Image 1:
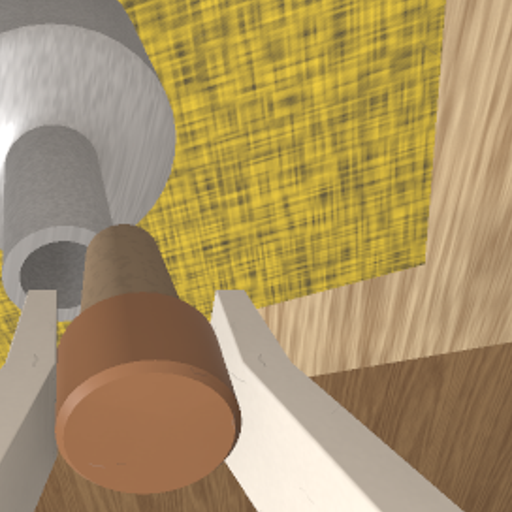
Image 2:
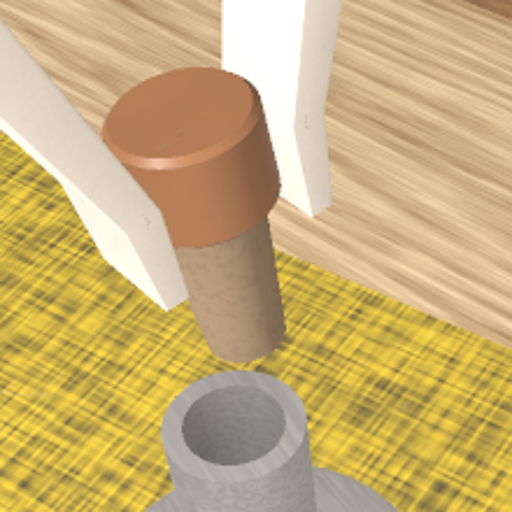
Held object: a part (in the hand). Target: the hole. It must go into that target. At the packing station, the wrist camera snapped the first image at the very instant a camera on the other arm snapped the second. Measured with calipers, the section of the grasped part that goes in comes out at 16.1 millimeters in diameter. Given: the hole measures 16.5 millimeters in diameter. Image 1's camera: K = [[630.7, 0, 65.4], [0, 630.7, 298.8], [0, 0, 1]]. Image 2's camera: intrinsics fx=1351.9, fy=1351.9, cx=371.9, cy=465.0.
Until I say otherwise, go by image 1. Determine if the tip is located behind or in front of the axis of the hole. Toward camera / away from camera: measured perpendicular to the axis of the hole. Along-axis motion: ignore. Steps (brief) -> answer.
Image 1: tip at (122, 256), hole at (62, 276)
Image 2: tip at (246, 333), hole at (233, 424)
Let g be the gap along the axis, d the offset away from image 1's camera, and s the offset to the right in image 1
s ≈ 11.4 mm
In image 1 it looks -2.4 mm out along the axis: 0.61 g + 0.79 d - 0.06 s = -2.4
In image 2 it looks 14.1 mm out along the axis: 0.65 g - 0.6 d + 0.47 s = 14.1
Solving: g = 6.7 mm, d = -7.3 mm
Answer: In front

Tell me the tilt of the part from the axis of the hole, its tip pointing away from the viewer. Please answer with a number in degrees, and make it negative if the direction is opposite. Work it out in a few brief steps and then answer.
Tip at (122, 256)
30 mm back along its center line: (138, 367)
If it were straight, that would be at (150, 382)
The difference has a component of 15.6 px toward the viewer
At about 4.92 px/mm, that's 15.6 / 4.92 = 3.2 mm
Its rear end leans asin(3.2 / 30) = 6° that way, so its tip points away from the viewer
Answer: 6

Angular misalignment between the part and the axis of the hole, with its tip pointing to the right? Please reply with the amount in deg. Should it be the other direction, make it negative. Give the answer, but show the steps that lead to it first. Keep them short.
Tip at (122, 256)
30 mm back along its center line: (138, 367)
If it were straight, that would be at (150, 382)
The difference has a component of 10.4 px to the left
At about 7.24 px/mm, that's 10.4 / 7.24 = 1.4 mm
Its rear end leans asin(1.4 / 30) = 3° that way, so its tip points to the right
Answer: 3
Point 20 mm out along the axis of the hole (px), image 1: (69, 348)
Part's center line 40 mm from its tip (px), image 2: (184, 129)
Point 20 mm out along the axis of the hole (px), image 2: (218, 337)
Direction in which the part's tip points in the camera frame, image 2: [0.14, 0.64, 0.76]
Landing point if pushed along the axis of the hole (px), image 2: (250, 361)
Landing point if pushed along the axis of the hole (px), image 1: (117, 235)
